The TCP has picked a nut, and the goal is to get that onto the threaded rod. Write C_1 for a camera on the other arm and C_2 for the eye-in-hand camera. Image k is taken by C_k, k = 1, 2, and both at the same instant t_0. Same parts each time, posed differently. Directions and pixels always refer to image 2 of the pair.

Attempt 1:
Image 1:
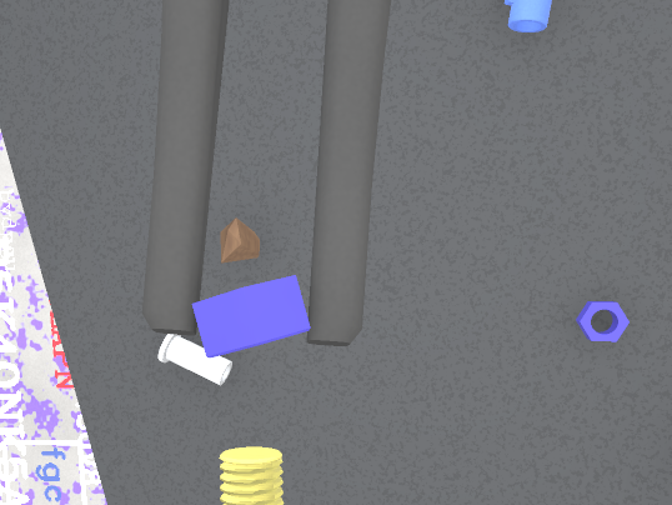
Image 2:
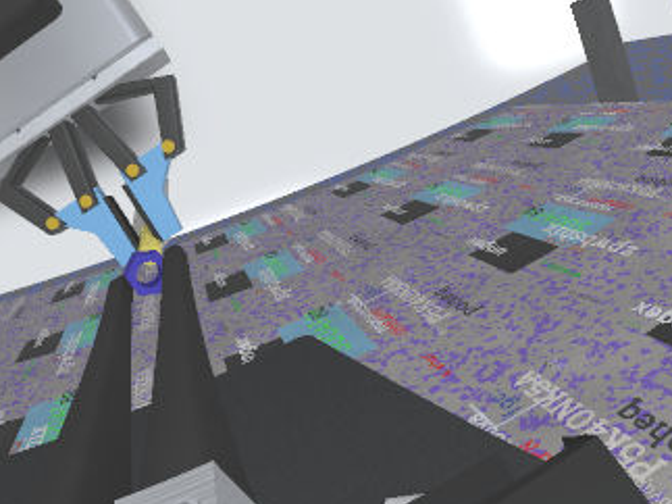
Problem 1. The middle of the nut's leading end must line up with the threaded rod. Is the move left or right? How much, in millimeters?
right, 1.1 mm
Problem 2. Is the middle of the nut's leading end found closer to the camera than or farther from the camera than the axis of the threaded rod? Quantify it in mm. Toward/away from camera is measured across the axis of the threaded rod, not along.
farther, 0.9 mm
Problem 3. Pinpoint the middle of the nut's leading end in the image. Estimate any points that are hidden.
(145, 270)

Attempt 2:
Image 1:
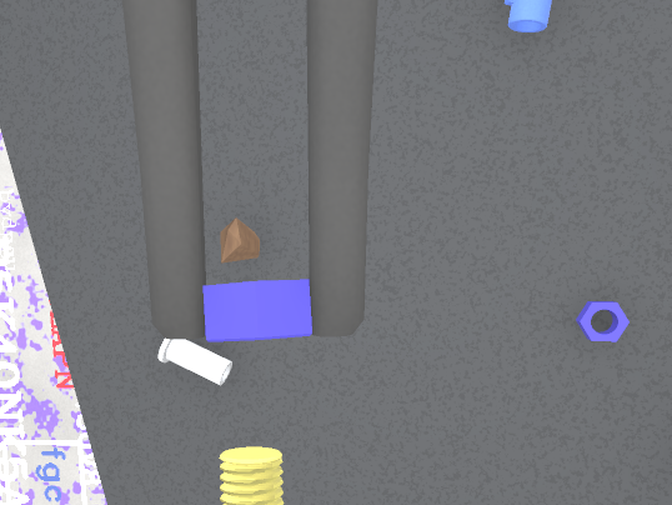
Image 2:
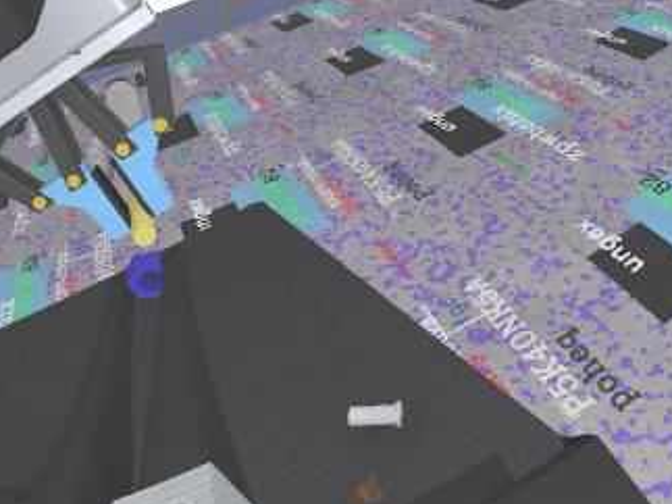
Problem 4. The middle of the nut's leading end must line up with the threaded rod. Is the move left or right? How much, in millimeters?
right, 0.7 mm
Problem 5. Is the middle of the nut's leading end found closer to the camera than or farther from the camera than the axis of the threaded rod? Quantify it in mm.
farther, 1.7 mm
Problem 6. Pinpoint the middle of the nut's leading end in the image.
(147, 268)

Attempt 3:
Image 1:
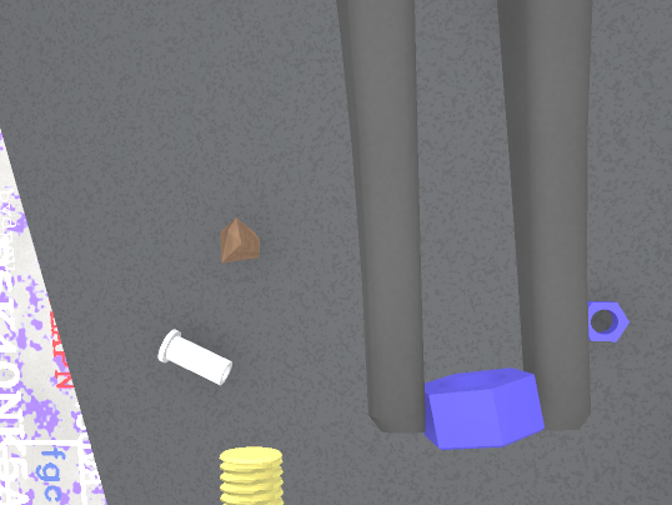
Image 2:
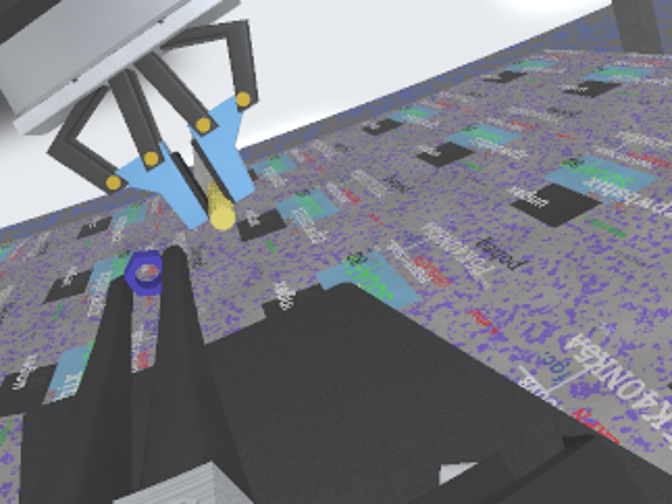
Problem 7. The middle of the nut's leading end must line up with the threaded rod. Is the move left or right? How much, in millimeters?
right, 24.1 mm
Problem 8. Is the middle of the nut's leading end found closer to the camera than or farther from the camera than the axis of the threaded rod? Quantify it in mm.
farther, 16.0 mm
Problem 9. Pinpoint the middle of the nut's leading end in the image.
(146, 269)

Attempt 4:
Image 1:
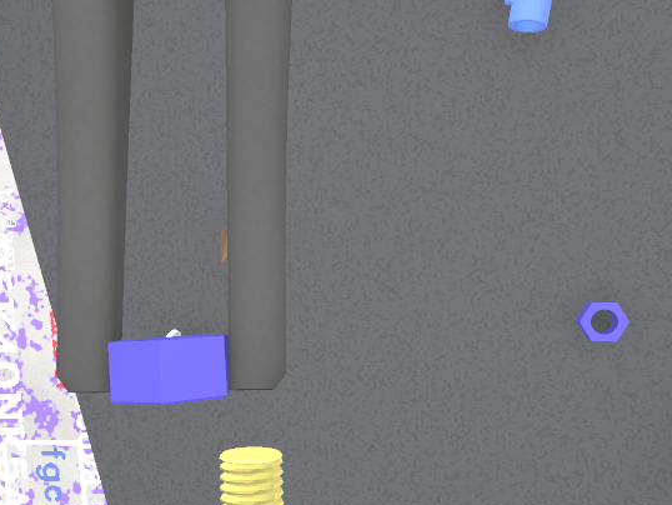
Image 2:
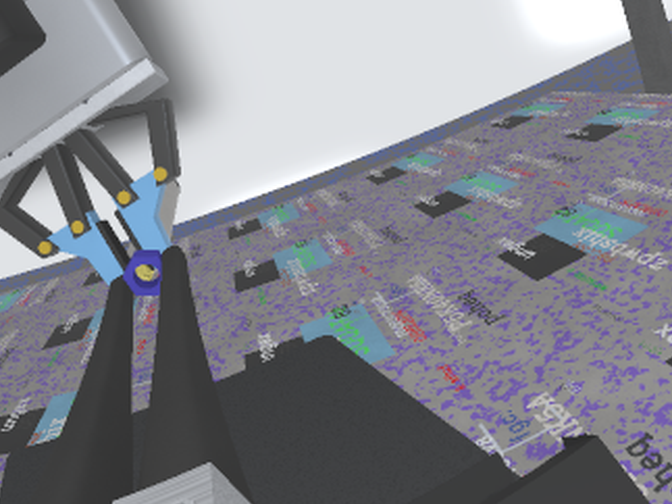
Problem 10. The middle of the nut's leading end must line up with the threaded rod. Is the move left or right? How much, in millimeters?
left, 1.6 mm
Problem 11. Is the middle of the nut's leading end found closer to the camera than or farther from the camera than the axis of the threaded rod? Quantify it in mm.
closer, 9.9 mm
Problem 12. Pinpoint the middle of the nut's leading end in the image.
(148, 268)

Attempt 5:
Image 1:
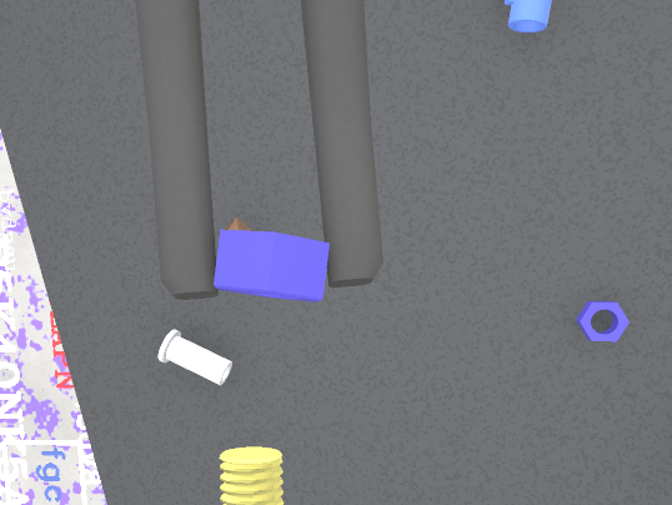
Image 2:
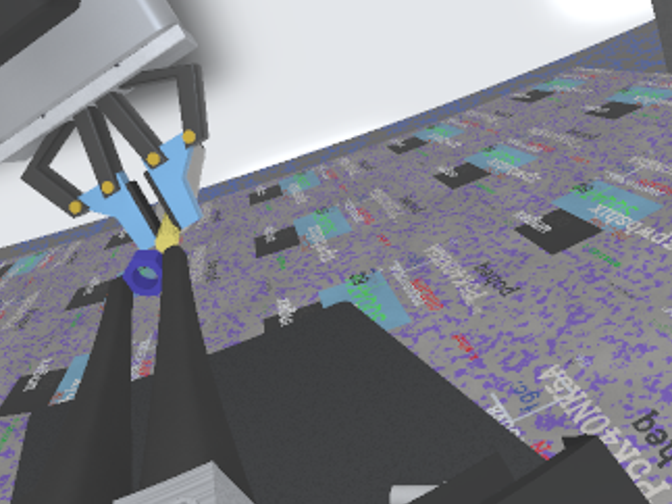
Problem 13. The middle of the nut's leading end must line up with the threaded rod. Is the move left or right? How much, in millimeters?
right, 2.8 mm
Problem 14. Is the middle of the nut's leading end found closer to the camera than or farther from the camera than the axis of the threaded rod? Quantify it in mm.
farther, 0.9 mm
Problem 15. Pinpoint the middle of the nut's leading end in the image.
(150, 267)

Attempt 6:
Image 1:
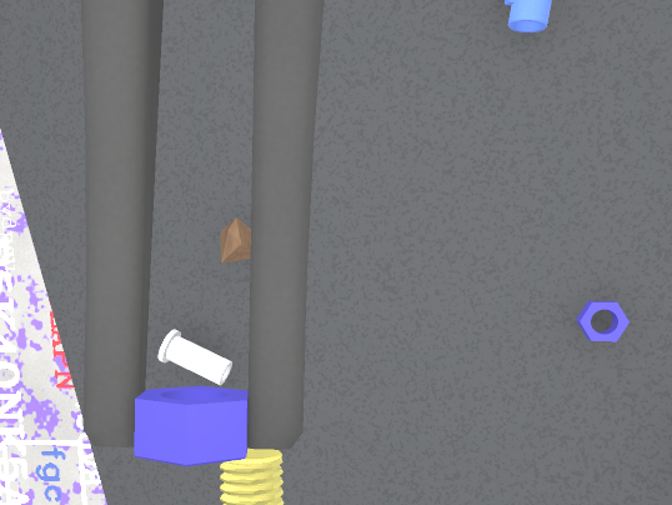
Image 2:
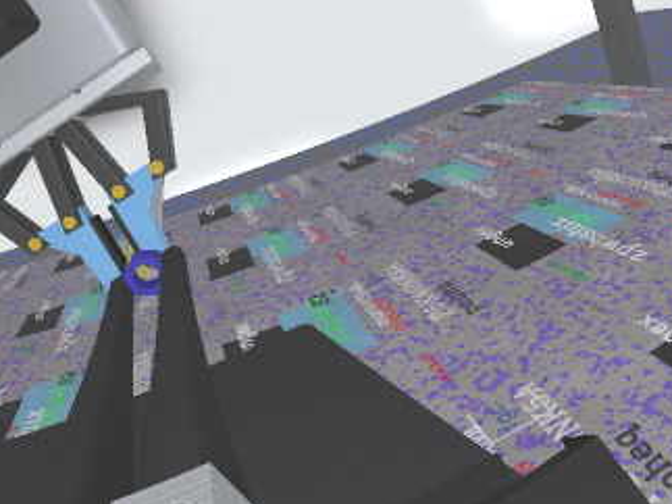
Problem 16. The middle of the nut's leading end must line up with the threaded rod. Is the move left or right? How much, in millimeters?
left, 3.7 mm
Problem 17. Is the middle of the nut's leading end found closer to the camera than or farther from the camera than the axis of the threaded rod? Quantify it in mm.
closer, 6.0 mm
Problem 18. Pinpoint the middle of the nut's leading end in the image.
(148, 268)
